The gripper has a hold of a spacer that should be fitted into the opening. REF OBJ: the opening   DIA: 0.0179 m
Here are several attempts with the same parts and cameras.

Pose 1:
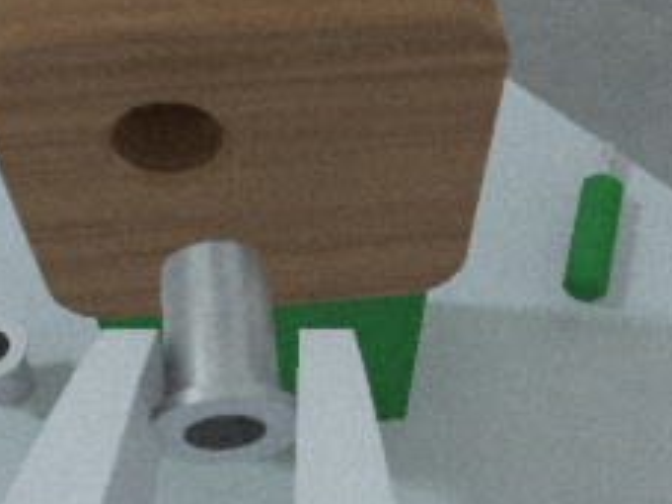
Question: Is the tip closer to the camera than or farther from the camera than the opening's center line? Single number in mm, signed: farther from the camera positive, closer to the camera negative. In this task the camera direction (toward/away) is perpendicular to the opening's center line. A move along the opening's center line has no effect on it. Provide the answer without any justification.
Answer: 0.3
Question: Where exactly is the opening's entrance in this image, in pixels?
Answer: (168, 146)
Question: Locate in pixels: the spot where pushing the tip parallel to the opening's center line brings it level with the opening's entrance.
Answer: (209, 146)

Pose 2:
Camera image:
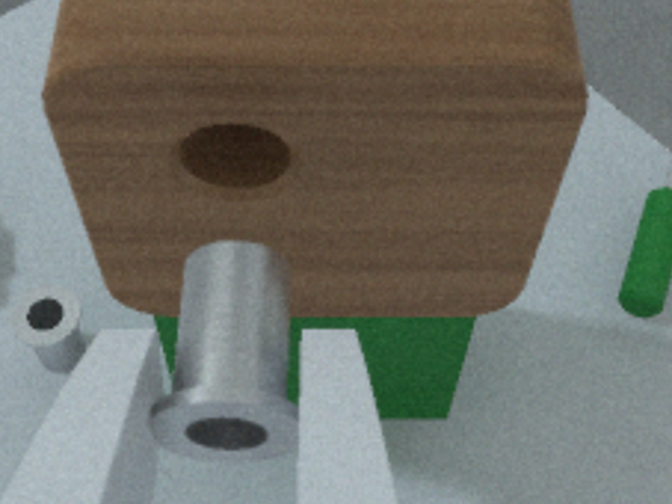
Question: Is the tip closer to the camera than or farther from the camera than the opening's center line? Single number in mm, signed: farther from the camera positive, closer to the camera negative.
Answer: -2.1
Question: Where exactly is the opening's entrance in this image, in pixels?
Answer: (234, 164)
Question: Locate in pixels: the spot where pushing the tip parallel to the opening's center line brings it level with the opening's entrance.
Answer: (244, 157)

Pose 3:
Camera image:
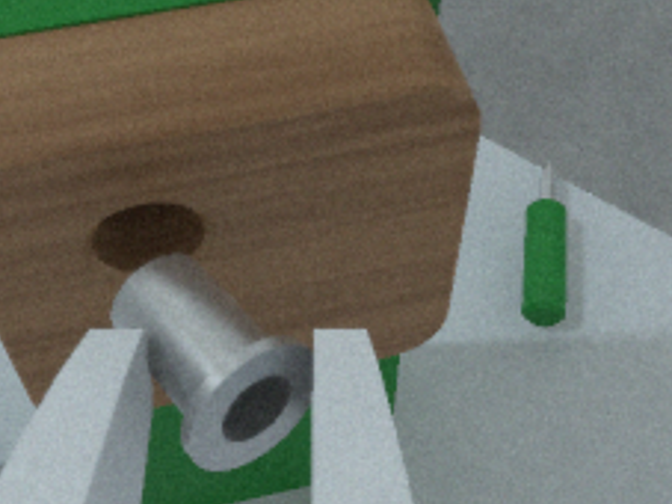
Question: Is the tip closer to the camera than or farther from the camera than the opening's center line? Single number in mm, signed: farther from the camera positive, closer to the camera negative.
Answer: -3.4
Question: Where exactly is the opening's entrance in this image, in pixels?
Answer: (150, 246)
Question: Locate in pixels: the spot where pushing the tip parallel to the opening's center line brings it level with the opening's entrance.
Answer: (147, 233)

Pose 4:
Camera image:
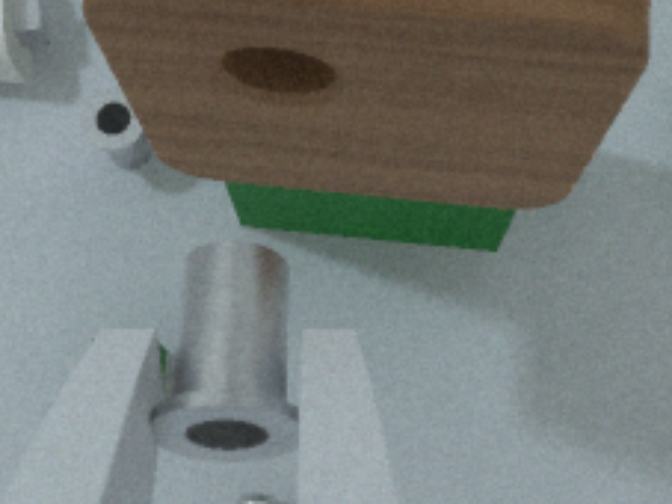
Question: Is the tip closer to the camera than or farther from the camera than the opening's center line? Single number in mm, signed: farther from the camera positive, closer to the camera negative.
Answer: -0.6
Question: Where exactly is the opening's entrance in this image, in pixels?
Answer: (277, 78)
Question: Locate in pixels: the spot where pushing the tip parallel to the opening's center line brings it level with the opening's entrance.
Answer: (263, 74)

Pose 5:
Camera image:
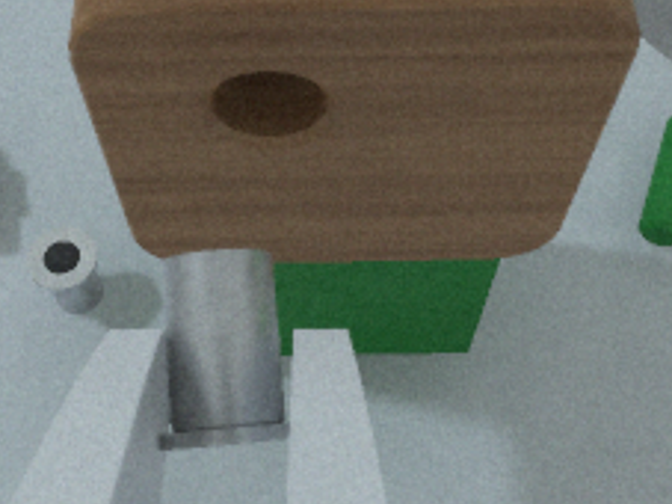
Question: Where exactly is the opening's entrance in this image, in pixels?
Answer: (268, 112)
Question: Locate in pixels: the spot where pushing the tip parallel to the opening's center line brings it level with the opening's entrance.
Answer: (222, 112)

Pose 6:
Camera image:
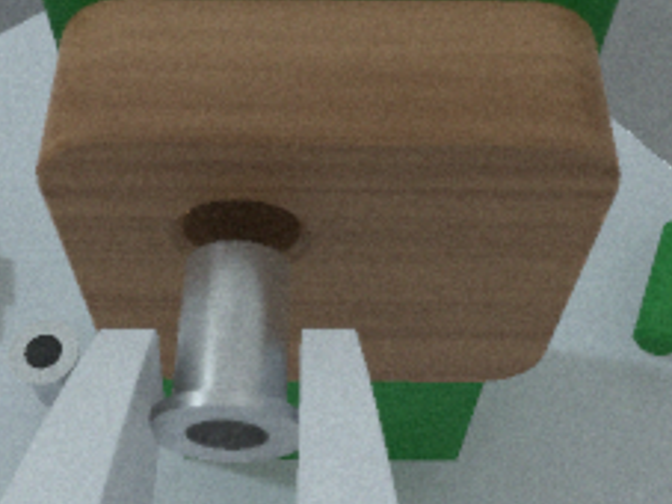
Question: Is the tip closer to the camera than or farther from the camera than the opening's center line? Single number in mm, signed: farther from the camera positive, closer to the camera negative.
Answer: -0.8
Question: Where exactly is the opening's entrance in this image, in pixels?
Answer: (241, 238)
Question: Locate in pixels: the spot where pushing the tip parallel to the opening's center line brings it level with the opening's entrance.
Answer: (240, 235)

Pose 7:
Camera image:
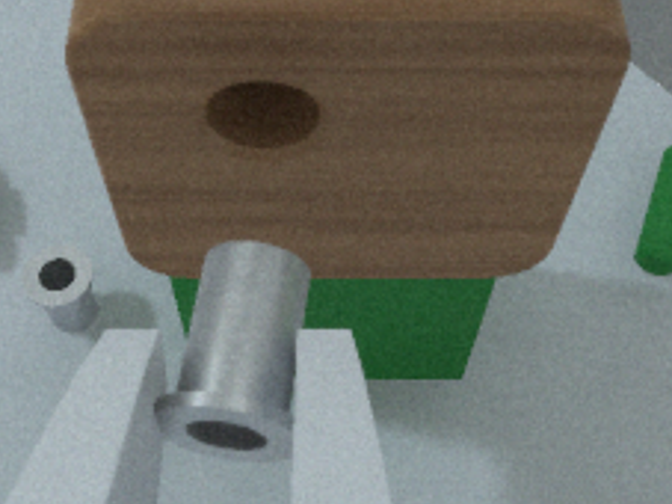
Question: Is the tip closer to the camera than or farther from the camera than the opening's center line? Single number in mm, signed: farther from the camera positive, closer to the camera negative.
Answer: 3.5
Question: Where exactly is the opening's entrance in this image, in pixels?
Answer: (262, 123)
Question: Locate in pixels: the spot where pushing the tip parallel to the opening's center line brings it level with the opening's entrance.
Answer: (262, 136)

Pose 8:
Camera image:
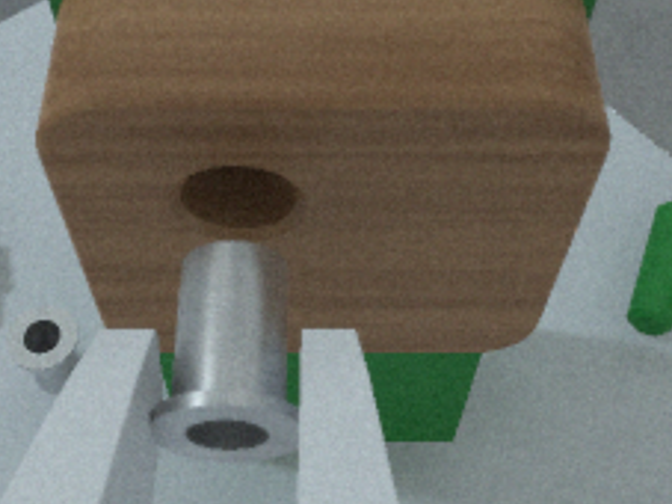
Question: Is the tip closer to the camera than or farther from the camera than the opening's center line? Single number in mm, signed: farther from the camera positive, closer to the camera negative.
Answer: 0.0
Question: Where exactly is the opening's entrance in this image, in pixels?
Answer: (238, 206)
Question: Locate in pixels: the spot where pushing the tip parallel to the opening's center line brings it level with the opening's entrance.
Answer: (238, 206)
